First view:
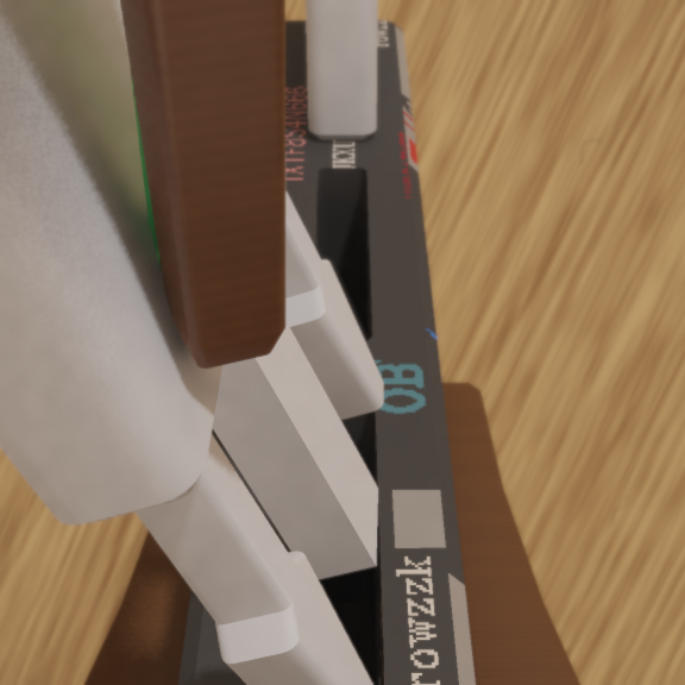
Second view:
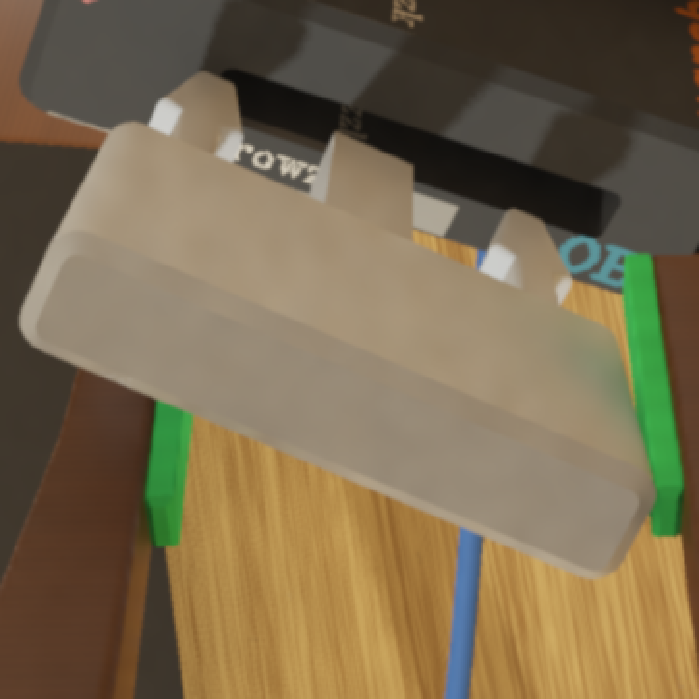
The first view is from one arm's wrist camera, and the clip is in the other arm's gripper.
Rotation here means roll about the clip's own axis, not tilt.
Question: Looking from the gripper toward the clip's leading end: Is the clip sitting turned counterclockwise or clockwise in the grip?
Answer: Clockwise

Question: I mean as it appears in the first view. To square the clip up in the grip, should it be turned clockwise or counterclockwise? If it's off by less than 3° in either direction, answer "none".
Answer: Counterclockwise

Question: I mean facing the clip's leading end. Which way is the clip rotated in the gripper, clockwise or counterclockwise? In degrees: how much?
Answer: 26° counterclockwise

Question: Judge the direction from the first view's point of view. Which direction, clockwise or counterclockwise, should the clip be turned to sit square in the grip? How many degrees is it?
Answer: 26° counterclockwise
